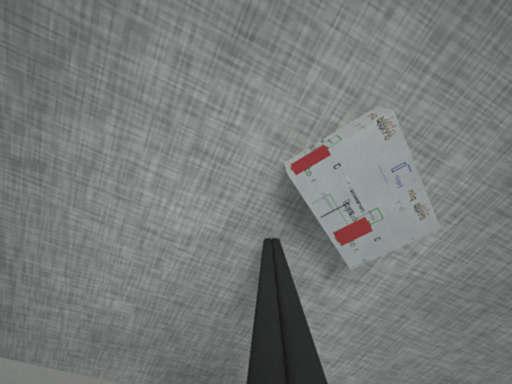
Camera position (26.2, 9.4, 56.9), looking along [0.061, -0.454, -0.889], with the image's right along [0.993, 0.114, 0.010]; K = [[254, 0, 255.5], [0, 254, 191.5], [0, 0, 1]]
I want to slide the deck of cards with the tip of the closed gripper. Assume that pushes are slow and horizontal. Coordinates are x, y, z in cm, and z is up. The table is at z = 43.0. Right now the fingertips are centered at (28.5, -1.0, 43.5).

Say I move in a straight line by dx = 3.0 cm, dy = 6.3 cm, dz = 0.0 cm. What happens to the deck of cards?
It slides, and turns clockwise by about 40° (seen from above).

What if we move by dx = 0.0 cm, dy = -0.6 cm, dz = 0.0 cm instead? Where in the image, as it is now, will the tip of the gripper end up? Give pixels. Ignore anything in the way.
(270, 248)

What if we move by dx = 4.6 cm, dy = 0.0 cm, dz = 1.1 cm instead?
(345, 258)
